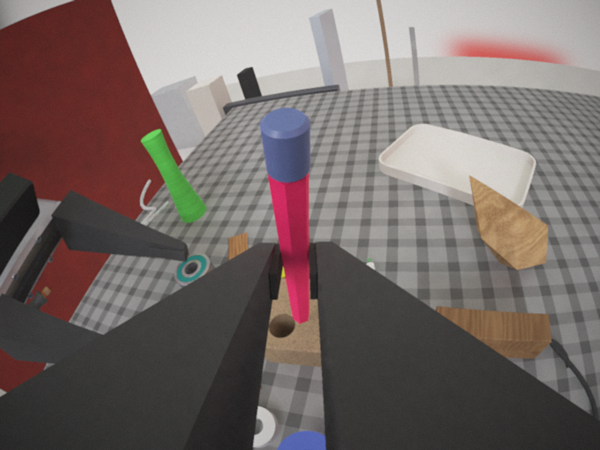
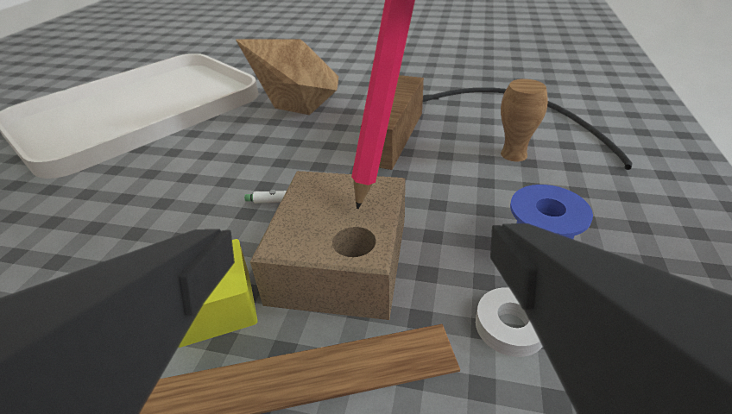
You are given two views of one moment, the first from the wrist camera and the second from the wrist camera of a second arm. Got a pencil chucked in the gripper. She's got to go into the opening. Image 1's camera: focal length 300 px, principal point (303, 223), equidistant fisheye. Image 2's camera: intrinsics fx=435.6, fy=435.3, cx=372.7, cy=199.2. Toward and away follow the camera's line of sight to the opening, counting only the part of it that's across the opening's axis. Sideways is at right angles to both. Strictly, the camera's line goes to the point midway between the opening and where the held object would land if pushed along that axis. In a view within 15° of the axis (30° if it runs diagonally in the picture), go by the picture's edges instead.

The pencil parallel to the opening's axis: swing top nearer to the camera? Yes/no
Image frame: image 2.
Yes
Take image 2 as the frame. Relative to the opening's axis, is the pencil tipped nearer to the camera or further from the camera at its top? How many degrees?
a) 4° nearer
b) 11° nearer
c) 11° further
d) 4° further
c
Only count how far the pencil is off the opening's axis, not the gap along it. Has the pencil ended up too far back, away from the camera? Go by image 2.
Yes
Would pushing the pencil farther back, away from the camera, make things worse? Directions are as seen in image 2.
Yes
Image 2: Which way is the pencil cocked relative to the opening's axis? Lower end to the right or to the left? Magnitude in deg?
Left, 14°
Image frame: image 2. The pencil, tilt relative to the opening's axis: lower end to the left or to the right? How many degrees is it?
Left, 14°
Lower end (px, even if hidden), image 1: (301, 321)
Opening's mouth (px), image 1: (281, 325)
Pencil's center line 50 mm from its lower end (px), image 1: (299, 294)
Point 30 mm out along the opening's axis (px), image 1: (267, 302)
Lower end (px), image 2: (357, 208)
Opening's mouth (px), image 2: (354, 241)
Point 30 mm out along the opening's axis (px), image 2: (349, 183)
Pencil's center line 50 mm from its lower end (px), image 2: (380, 94)
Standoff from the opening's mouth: 5.6 mm
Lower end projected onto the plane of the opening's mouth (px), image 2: (358, 218)
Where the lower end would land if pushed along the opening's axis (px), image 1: (303, 325)
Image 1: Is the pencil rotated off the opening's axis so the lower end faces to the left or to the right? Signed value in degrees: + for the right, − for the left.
-5
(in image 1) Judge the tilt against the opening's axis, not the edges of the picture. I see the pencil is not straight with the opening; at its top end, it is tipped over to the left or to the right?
It is tipped to the right.
